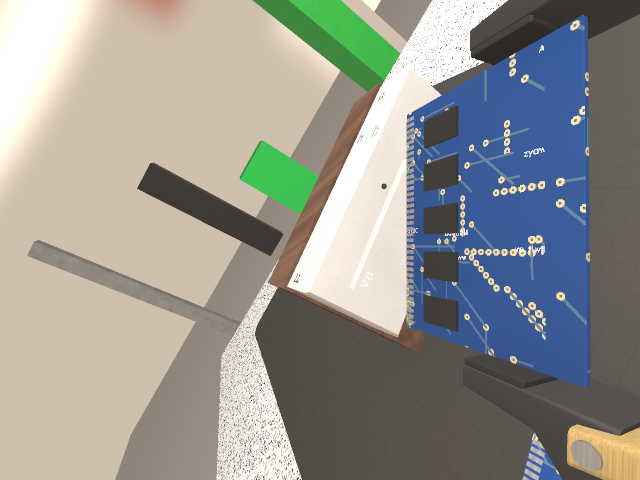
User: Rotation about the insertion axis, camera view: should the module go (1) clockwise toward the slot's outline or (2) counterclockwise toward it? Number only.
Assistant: 1
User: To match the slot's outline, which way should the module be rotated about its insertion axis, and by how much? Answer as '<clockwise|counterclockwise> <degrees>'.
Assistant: clockwise 26
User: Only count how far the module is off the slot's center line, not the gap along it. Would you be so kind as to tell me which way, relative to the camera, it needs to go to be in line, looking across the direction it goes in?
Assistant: Toward the camera
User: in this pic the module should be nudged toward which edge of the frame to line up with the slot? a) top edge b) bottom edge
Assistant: a
